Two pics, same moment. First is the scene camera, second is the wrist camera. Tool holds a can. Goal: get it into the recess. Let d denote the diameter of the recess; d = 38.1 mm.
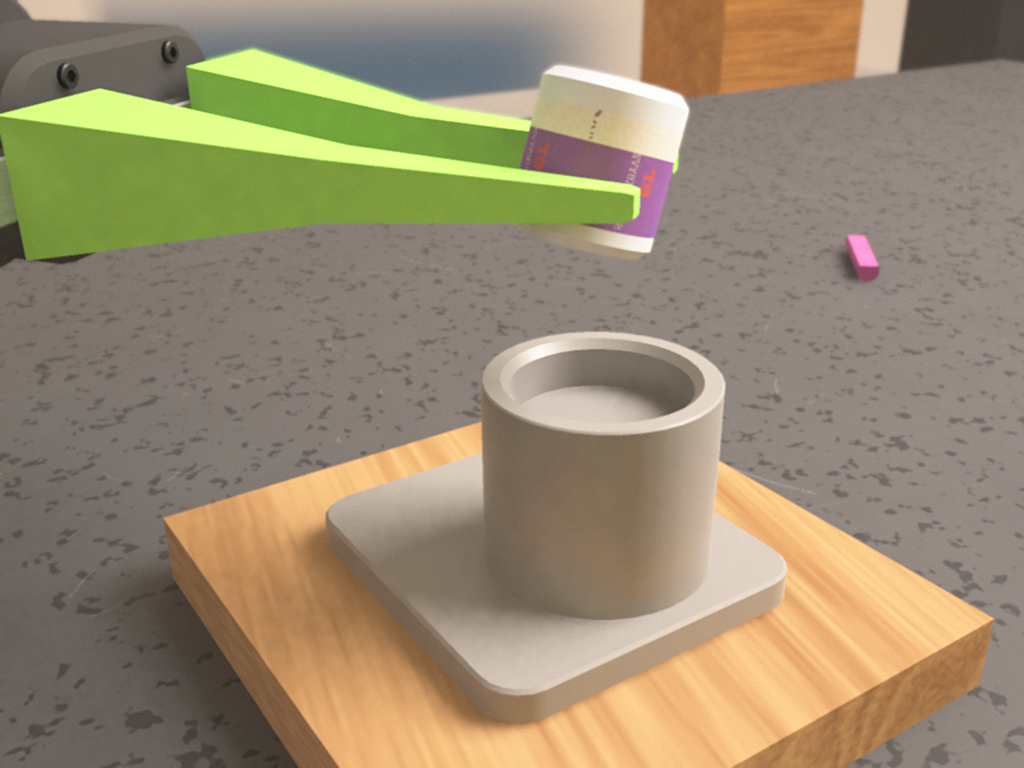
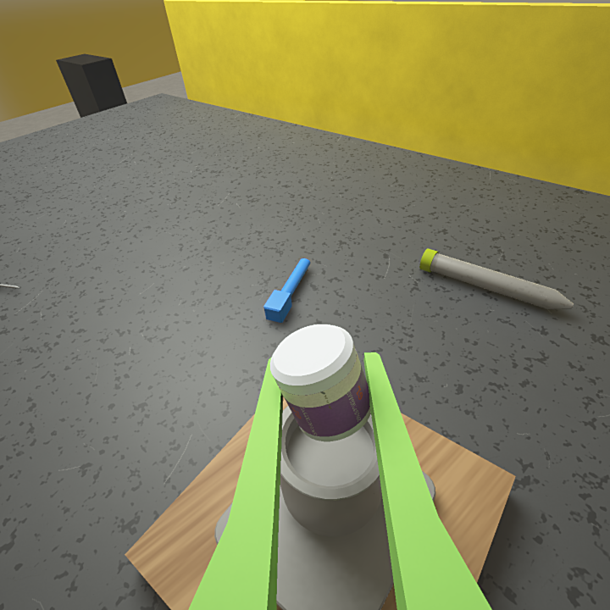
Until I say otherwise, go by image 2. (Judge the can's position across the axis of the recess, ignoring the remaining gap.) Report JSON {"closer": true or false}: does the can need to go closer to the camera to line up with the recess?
{"closer": false}
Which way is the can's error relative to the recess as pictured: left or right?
Right
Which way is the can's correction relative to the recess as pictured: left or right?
Left
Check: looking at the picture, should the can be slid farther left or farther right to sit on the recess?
Farther left
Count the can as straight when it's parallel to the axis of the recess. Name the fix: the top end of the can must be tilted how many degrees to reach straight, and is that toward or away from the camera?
10 degrees toward the camera
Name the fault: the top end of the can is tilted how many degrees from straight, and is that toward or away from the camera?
10 degrees away from the camera
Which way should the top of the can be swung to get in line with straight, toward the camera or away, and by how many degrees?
Toward the camera, 10°
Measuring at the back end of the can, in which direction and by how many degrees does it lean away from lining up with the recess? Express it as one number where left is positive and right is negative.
+15°
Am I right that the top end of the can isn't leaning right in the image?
Yes
